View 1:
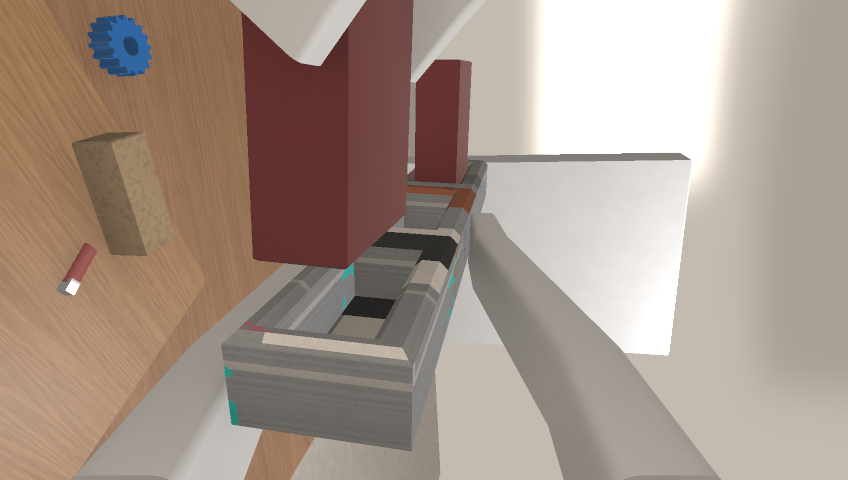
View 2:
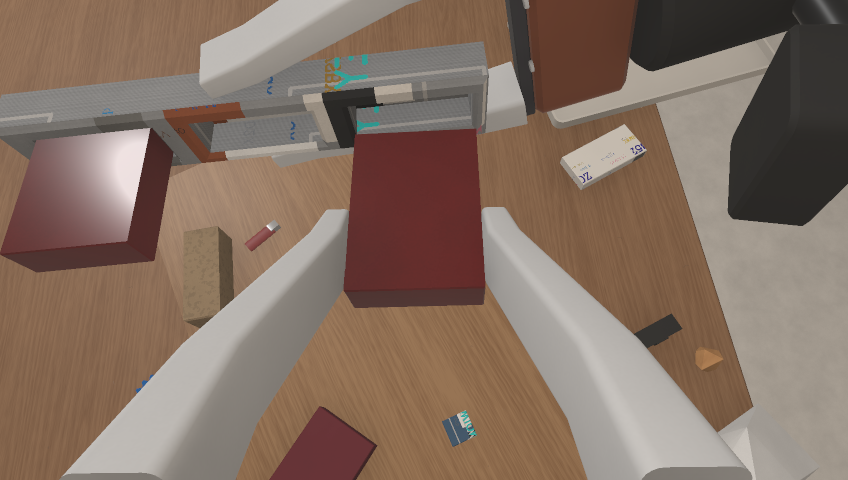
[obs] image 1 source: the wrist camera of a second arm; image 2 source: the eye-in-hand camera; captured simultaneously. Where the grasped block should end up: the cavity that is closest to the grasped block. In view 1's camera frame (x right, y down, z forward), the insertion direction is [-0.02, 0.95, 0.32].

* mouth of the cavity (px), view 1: [360, 275]
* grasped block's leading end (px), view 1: [343, 234]
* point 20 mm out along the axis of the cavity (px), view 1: [358, 192]
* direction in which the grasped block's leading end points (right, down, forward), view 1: [-0.04, 0.96, 0.26]
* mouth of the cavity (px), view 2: [412, 119]
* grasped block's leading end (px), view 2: [417, 144]
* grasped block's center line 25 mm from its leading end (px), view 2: [416, 195]
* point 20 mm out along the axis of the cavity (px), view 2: [415, 159]
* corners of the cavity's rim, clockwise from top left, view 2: [347, 110], [473, 96], [472, 128], [357, 140]
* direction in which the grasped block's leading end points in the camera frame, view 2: [0.00, -0.90, 0.44]
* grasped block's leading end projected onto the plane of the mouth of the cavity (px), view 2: [415, 124]
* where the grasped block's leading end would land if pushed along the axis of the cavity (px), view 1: [345, 275]
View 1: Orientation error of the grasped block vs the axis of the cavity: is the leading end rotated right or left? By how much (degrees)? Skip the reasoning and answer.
2.1° left
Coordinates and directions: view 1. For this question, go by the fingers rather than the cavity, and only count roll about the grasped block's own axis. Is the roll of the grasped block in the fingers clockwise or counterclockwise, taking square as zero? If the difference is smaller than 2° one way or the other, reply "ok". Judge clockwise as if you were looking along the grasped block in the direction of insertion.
counterclockwise
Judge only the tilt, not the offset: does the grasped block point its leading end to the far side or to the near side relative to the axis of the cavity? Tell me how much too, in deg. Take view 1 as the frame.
3.5° to the near side
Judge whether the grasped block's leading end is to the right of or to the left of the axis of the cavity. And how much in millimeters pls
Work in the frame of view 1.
3.5 mm left
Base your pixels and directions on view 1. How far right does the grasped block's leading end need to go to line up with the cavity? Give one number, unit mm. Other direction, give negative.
3.5
